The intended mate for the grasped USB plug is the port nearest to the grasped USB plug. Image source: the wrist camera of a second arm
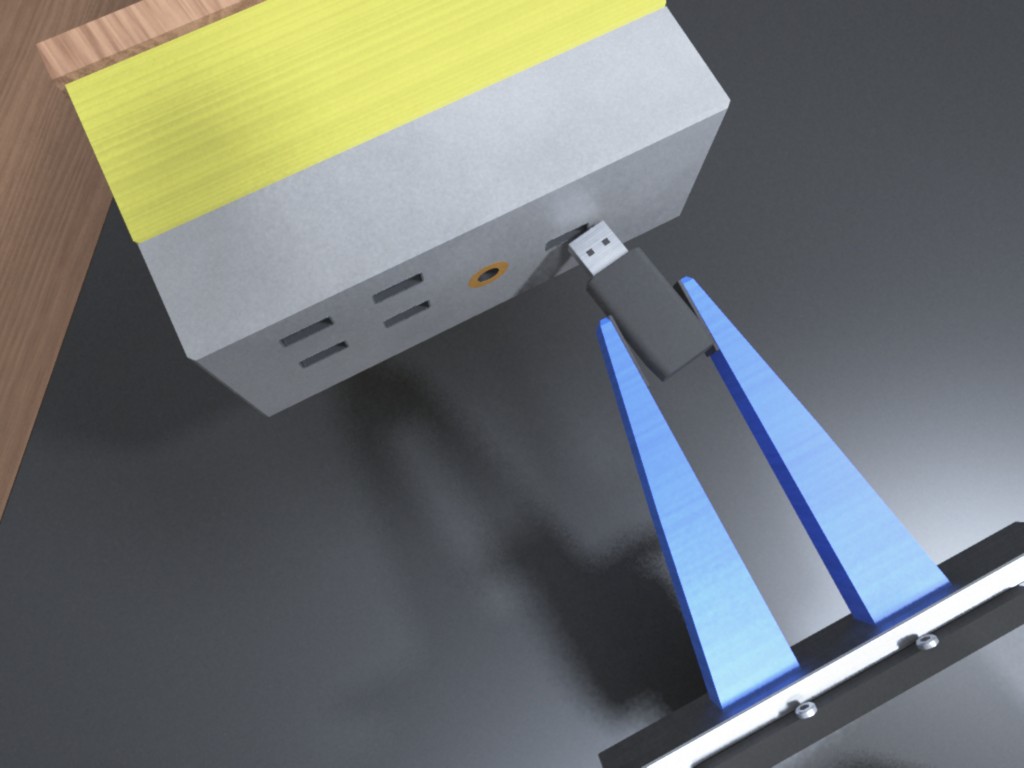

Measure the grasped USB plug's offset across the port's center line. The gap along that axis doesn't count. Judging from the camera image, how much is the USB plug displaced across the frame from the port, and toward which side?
4.5 mm toward the right
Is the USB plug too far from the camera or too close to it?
Too far from the camera, by 1.4 mm.
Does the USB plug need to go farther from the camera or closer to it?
Closer to the camera, by 1.4 mm.
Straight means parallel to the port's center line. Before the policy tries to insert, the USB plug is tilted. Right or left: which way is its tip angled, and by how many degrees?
Left, 8 degrees
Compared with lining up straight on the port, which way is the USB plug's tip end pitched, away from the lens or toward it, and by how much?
Toward the lens, 2°
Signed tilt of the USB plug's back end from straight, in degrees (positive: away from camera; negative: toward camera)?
+2°
